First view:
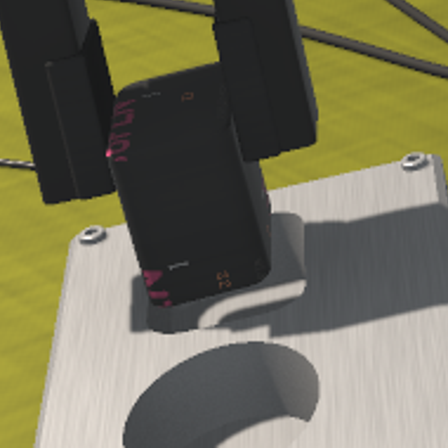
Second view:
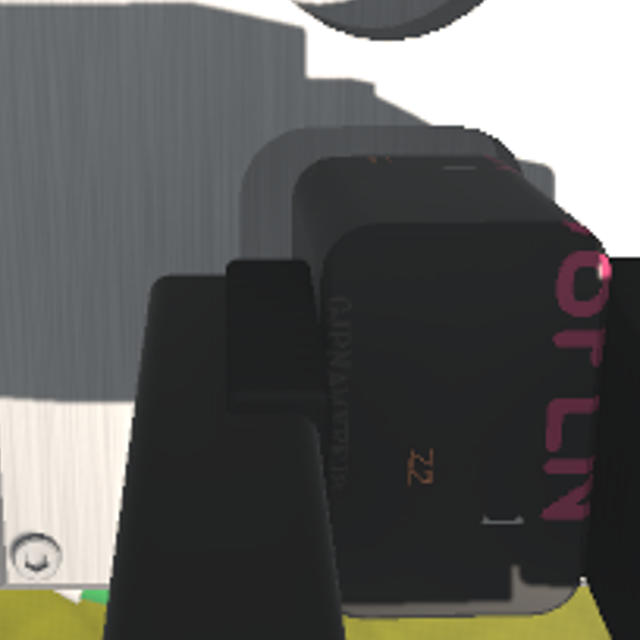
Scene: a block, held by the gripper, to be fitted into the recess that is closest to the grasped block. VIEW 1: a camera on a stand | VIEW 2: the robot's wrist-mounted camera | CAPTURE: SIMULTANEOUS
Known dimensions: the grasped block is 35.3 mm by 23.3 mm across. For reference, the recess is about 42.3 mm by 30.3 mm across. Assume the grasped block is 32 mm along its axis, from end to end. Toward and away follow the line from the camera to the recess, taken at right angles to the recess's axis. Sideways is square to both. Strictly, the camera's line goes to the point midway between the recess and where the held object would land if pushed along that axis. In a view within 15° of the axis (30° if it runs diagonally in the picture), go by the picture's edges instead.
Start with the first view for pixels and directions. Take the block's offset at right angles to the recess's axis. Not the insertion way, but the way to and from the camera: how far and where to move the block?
1.1 mm farther from the camera
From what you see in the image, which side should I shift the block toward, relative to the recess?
The right
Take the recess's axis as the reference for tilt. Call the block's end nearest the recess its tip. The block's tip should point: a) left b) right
a
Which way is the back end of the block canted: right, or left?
It's canted left.
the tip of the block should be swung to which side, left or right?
left
